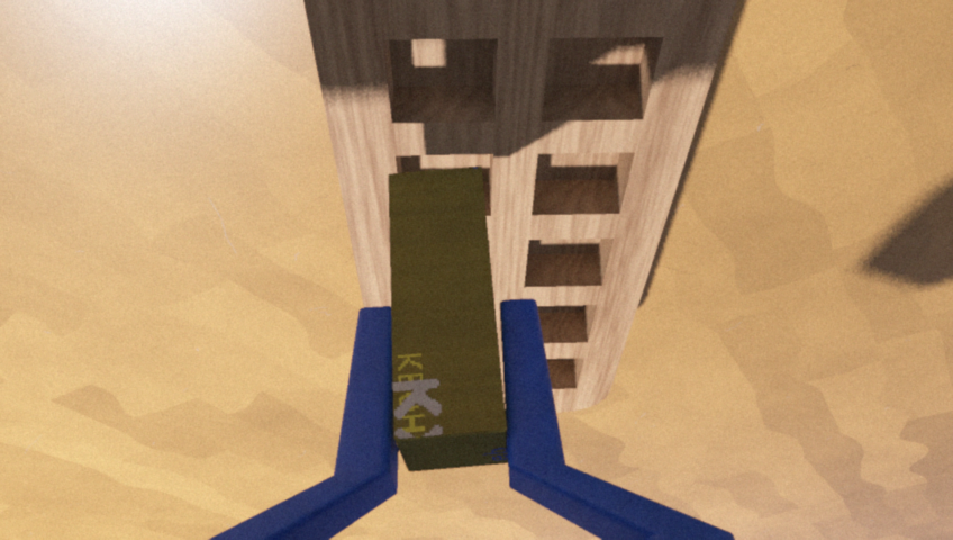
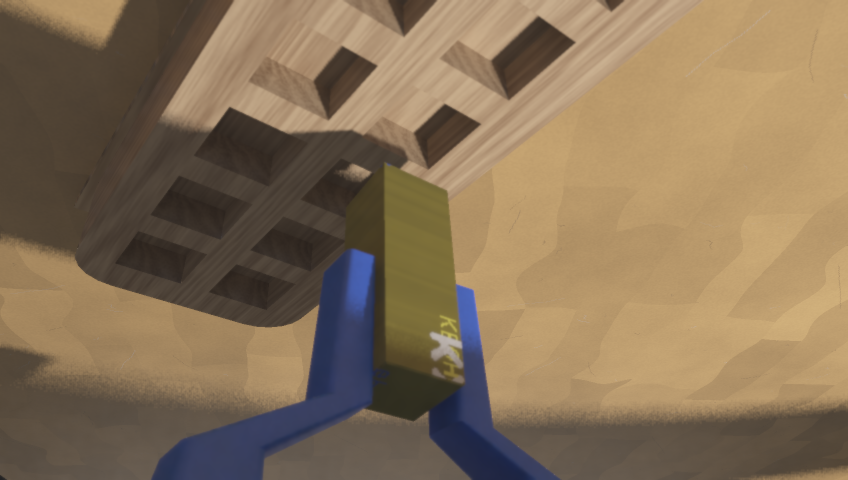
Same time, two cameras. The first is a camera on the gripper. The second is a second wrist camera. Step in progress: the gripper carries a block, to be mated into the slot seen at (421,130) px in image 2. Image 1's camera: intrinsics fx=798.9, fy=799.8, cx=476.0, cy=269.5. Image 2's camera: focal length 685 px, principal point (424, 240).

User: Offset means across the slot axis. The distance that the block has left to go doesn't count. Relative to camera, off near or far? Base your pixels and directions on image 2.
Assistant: Far

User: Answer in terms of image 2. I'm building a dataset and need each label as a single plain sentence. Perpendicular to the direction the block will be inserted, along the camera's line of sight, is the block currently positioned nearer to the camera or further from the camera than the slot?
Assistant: It is positioned further from the camera.

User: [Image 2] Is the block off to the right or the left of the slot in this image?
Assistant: The left

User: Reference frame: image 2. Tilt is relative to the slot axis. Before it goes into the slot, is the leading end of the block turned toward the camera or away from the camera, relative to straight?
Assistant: away

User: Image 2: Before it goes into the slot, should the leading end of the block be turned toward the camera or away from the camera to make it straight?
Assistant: toward

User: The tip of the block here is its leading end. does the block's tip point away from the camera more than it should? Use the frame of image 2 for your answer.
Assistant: yes

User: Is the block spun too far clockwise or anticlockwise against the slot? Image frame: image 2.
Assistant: anticlockwise

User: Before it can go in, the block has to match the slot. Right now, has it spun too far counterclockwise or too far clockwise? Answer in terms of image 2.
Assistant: counterclockwise

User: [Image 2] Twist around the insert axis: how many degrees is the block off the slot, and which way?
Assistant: 4°, counterclockwise
